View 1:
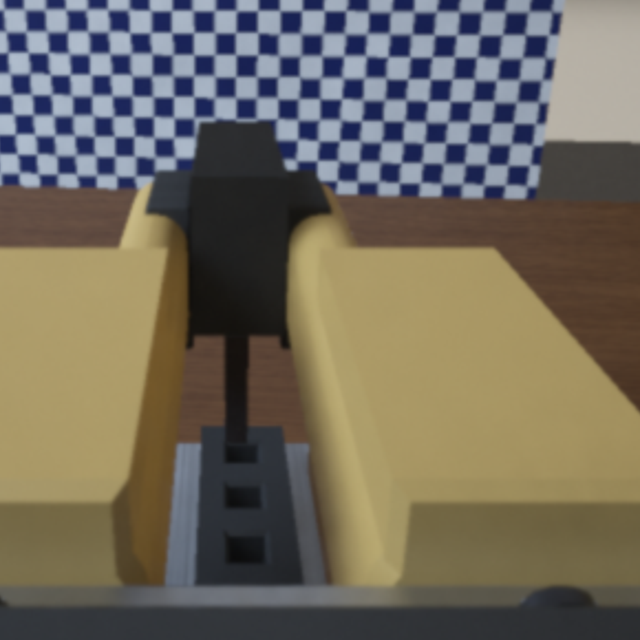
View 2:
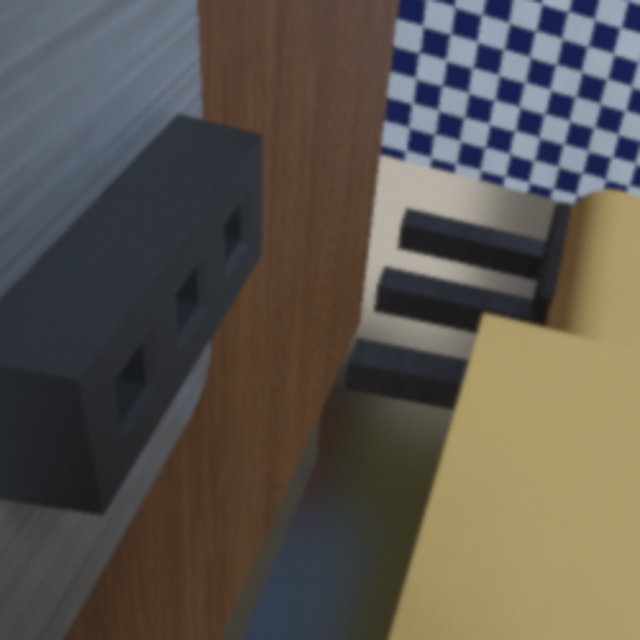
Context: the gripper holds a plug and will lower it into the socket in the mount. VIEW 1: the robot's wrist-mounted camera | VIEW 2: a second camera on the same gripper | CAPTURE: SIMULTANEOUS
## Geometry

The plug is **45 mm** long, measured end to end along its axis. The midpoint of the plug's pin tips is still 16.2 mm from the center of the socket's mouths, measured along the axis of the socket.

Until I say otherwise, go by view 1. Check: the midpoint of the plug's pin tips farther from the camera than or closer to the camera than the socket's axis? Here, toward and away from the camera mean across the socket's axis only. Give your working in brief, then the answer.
View 1: tip at (234, 395), socket at (245, 494)
View 2: tip at (378, 288), socket at (193, 301)
Let g be the gap along the axis, d the offset away from view 1's camera, and s the offset to the right in view 1
s ≈ -2.0 mm
In view 1 it looks 16.2 mm out along the axis: 0.77 g + 0.64 d + 0.01 s = 16.2
In view 2 it looks -5.3 mm across the axis (down is positive): -0.64 d + 0.77 s = -5.3
Solving: g = 16.2 mm, d = 5.9 mm
So: Farther
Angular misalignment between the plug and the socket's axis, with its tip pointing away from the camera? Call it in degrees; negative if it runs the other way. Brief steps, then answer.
If it were straight, the plug would be seen about 57° from end-on
It's seen about 58° from end-on
Its back end leans 58 - 57 = 1° farther from the camera, so its tip points closer to the camera
So: -1
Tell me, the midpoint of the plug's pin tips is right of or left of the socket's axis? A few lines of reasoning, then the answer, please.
Tip at (234, 395), socket at (245, 494)
Gap along the axis ≈ 16.2 mm
Pushed straight in, it lands at (233, 472)
Its miss has a component of 11.4 px left
Scale that way ≈ 5.61 px/mm
Offset = 11.4 / 5.61 = 2.0 mm
So: Left
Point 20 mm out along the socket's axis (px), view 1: (246, 394)
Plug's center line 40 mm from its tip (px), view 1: (236, 173)
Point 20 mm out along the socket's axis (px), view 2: (401, 345)
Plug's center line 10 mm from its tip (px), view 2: (473, 309)
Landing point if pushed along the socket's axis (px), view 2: (215, 252)
